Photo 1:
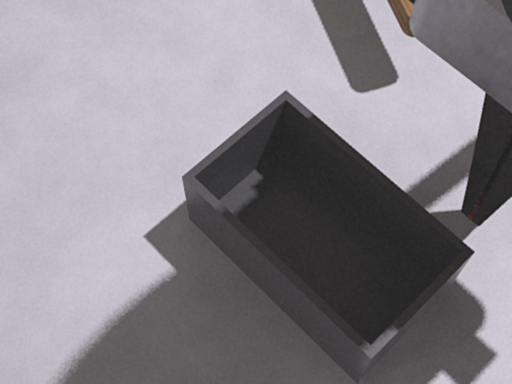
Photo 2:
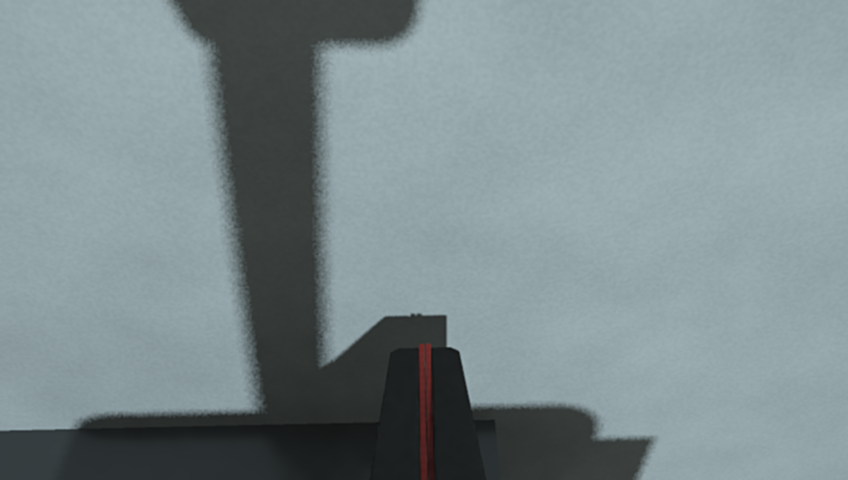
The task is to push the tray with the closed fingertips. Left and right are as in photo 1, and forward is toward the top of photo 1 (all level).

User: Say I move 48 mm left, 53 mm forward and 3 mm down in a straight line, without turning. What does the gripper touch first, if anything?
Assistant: Nothing
